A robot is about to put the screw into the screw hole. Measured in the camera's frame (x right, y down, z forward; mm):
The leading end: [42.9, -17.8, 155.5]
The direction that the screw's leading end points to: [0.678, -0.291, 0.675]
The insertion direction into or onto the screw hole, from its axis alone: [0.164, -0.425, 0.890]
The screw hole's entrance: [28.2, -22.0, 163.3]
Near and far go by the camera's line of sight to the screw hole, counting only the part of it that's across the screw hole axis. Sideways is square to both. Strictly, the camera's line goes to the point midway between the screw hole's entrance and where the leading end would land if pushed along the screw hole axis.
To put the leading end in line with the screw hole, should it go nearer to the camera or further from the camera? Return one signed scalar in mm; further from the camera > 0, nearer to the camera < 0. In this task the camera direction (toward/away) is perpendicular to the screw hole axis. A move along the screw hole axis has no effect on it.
-3.5
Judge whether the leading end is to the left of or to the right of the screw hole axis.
Right
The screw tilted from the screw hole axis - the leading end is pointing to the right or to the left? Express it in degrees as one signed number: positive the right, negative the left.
32
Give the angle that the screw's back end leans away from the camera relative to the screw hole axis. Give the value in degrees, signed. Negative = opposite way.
-9
